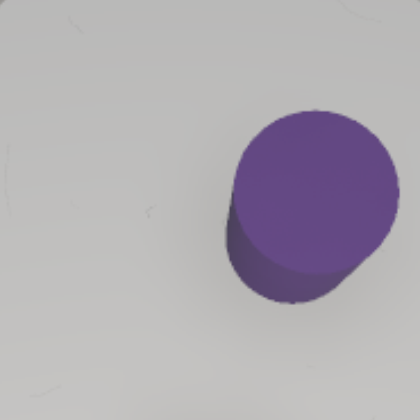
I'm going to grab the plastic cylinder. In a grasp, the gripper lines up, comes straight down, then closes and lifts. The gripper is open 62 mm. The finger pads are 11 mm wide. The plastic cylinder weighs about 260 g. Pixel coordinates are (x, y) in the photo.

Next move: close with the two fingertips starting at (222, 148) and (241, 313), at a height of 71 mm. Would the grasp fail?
Yes.
